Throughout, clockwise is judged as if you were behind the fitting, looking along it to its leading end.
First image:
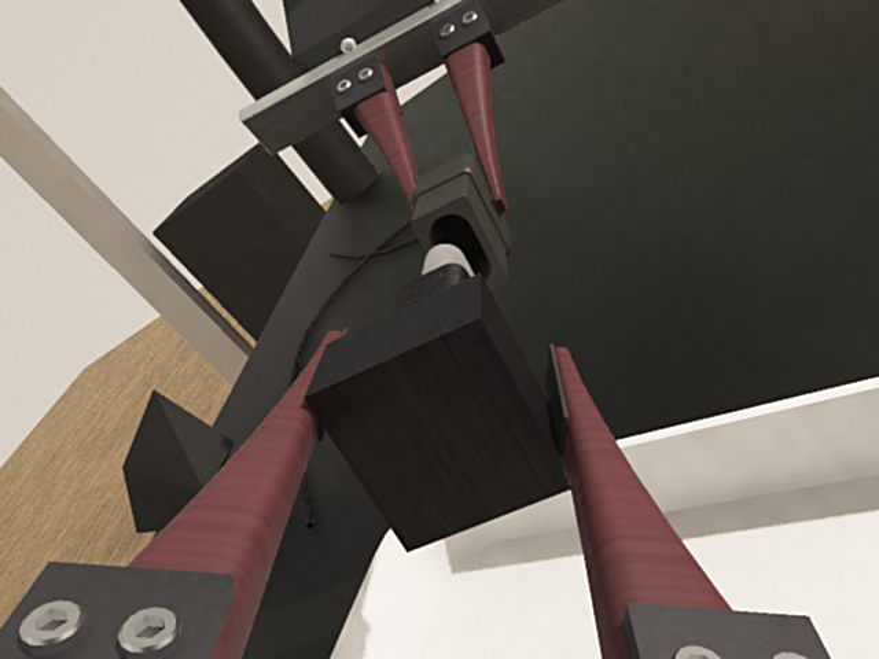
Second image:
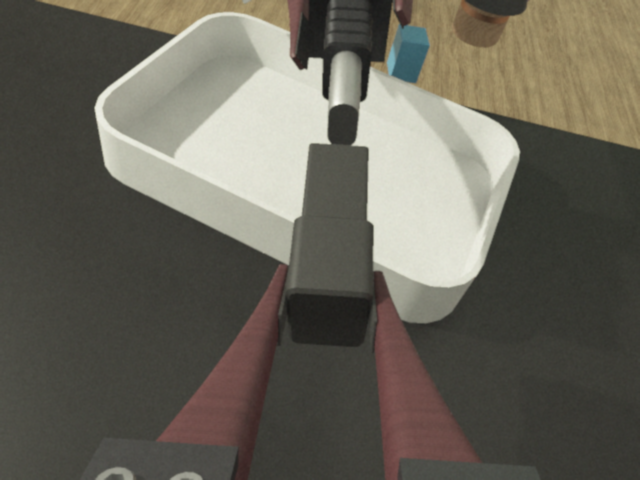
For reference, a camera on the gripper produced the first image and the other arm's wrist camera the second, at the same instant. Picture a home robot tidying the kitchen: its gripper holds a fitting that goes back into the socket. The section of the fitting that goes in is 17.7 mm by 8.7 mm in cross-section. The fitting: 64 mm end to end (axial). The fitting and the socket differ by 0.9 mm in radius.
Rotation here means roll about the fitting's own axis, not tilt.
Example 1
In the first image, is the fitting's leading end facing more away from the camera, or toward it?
Away
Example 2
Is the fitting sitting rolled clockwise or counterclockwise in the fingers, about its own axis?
Counterclockwise
